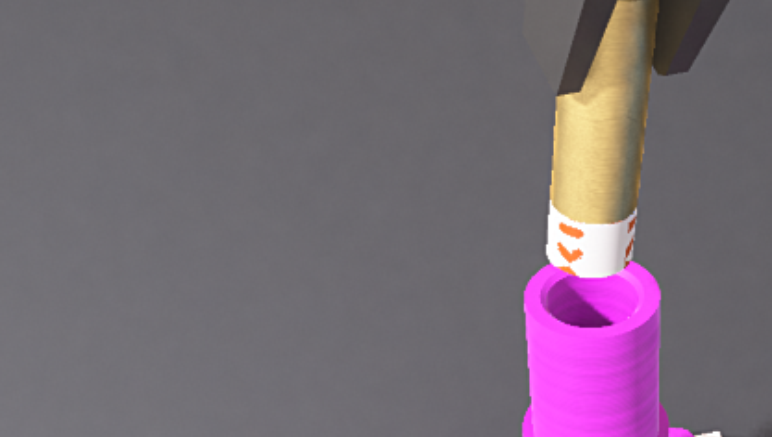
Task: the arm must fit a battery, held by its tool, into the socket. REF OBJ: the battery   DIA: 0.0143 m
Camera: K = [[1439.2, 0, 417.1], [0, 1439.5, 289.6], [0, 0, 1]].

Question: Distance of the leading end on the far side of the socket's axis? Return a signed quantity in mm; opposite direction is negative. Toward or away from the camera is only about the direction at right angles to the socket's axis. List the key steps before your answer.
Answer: Leading end at (589, 254), socket at (591, 294)
Gap along the axis ≈ 17.3 mm
Pushed straight in, it lands at (591, 333)
Its miss has a component of 38.5 px towards the camera
Scale that way ≈ 3.53 px/mm
Offset = 38.5 / 3.53 = 10.9 mm
So: -10.9
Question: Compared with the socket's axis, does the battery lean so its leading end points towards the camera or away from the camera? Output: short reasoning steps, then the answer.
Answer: If it were straight, the battery would be seen about 53° from end-on
It's seen about 55° from end-on
Its back end leans 55 - 53 = 2° away from the camera, so its leading end points towards the camera
So: Towards
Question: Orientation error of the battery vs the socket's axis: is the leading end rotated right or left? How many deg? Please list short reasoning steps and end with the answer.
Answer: Leading end at (589, 254)
30 mm back along its center line: (602, 98)
If it were straight, that would be at (584, 101)
The difference has a component of 17.8 px right
At about 6.43 px/mm, that's 17.8 / 6.43 = 2.8 mm
Its back end leans asin(2.8 / 30) = 5° that way, so its leading end points left
So: Left, 5°
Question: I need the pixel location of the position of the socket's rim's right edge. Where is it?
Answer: (638, 293)
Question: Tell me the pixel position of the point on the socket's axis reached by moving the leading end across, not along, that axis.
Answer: (589, 217)
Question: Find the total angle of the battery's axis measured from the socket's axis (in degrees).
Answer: 6°
